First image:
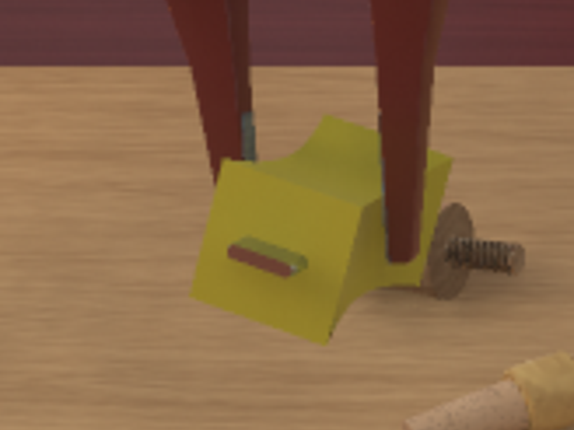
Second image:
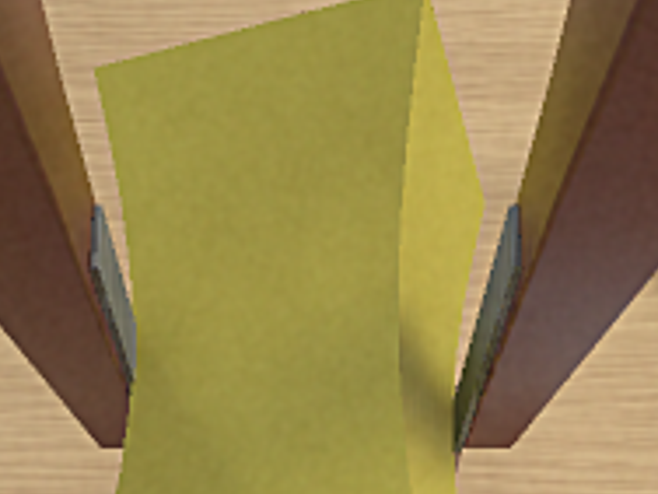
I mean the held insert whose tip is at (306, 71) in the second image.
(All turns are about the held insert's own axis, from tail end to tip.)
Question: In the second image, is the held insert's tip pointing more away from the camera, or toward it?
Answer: away
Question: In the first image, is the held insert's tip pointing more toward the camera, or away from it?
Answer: toward
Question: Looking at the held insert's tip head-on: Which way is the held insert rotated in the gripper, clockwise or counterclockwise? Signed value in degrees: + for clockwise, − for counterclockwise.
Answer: 18.4
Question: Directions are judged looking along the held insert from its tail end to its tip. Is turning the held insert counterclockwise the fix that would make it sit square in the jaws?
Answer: no
